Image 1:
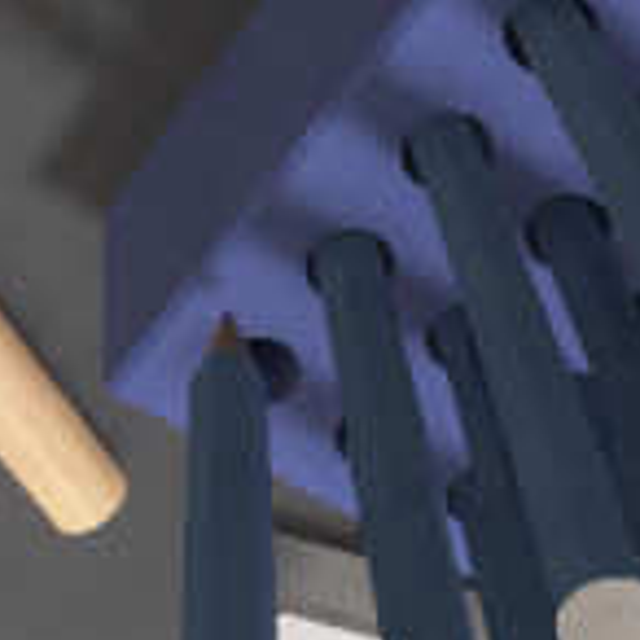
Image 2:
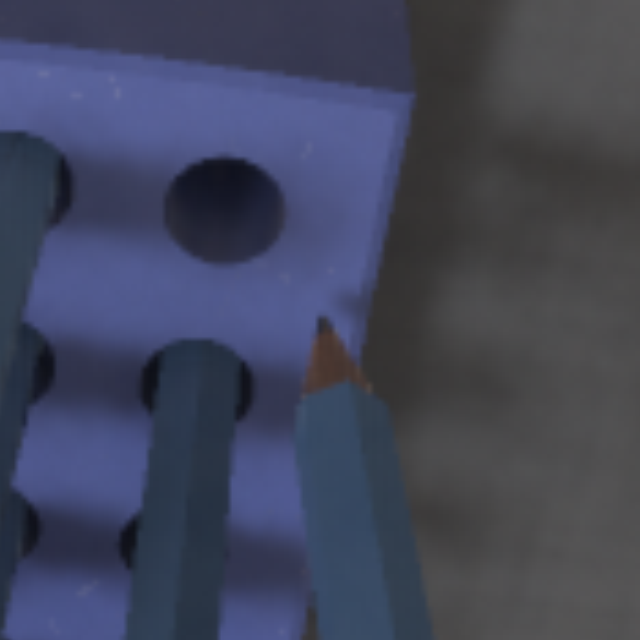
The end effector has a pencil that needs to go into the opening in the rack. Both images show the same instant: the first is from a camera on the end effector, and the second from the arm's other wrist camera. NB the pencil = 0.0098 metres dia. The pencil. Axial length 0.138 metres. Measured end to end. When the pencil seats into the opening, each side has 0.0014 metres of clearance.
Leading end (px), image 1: (227, 313)
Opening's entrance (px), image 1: (258, 373)
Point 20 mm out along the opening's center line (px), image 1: (269, 459)
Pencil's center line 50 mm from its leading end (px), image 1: (229, 526)
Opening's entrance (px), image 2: (224, 211)
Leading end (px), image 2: (323, 319)
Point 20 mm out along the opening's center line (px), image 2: (214, 303)
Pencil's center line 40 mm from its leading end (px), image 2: (364, 564)
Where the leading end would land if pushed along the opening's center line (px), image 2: (323, 297)
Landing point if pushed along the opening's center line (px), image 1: (225, 295)
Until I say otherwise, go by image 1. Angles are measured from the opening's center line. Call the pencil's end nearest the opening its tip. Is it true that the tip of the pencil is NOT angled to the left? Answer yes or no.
yes
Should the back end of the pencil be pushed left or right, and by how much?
Right, 3°
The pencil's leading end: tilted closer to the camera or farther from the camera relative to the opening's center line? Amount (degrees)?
Farther, 6°
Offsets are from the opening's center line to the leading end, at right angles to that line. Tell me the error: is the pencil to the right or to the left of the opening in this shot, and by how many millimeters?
To the left, 3.3 millimeters
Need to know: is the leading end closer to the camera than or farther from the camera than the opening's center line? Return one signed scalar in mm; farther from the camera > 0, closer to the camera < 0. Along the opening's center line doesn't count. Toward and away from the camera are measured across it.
-14.1
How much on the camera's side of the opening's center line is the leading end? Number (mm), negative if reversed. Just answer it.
+14.1
